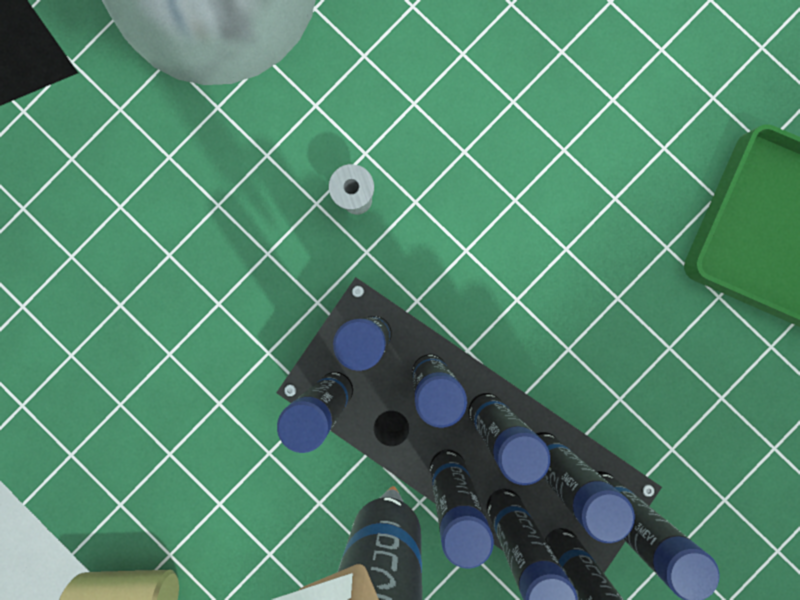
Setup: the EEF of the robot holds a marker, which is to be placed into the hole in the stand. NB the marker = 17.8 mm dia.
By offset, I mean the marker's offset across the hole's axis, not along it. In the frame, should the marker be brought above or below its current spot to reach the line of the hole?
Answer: Below

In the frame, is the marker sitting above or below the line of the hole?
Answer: Above

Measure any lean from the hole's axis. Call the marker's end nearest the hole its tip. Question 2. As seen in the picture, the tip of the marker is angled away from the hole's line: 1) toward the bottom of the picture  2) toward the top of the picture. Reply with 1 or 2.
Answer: 1

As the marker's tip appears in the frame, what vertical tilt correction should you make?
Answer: Tip tilted up

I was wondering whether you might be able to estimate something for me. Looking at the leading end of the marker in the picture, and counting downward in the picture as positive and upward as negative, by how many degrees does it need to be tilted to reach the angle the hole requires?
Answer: -2.5°

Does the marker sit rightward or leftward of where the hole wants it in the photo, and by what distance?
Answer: Rightward, 3 mm

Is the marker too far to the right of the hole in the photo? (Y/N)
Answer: Y

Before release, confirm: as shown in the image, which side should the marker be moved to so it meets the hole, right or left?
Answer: Left
